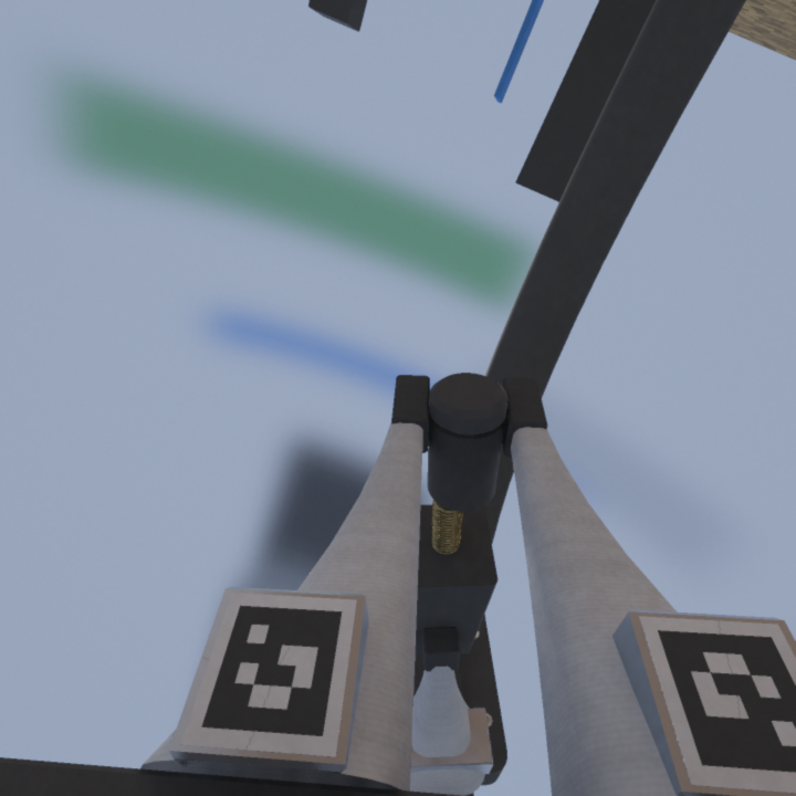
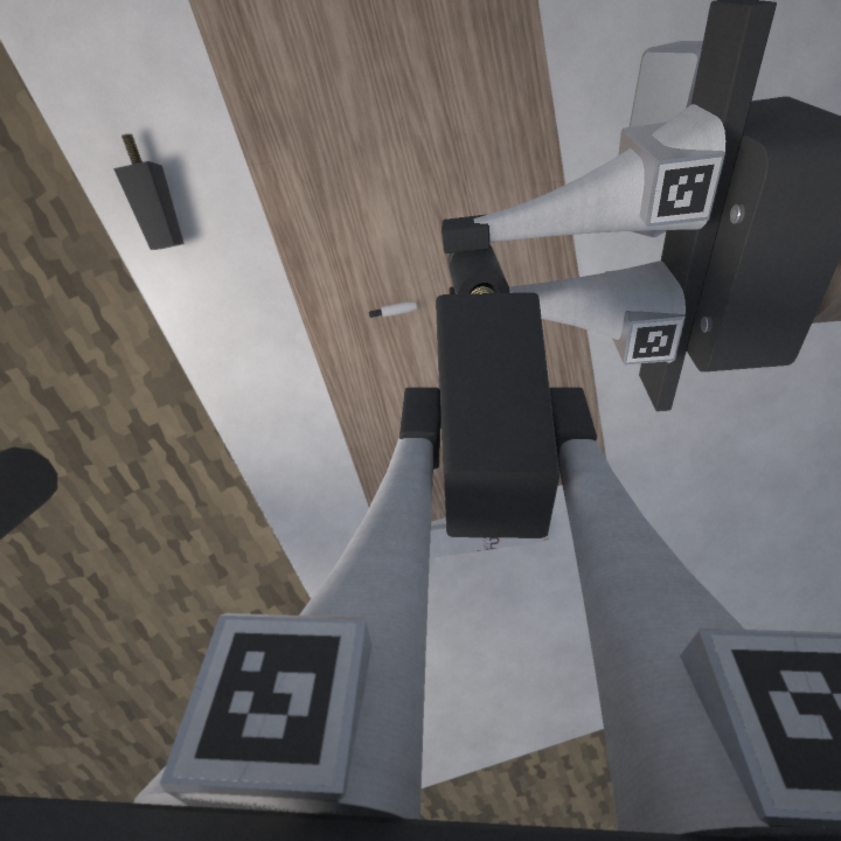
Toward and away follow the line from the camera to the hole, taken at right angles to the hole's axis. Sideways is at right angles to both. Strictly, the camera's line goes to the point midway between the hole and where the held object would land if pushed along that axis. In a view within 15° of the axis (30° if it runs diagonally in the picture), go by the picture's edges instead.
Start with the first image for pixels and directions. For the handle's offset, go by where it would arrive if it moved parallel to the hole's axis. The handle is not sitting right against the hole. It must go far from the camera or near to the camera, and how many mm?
Near to the camera, by 0.9 mm.

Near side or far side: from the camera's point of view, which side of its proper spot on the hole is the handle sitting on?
Far side

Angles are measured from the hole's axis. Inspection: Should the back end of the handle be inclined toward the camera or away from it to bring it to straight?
The back end should be inclined 7° toward the camera.

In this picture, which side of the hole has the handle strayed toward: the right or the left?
It has strayed toward the left.

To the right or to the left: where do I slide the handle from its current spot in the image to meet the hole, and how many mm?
To the right, 2.8 mm

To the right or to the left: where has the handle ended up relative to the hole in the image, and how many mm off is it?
To the left, 2.8 mm
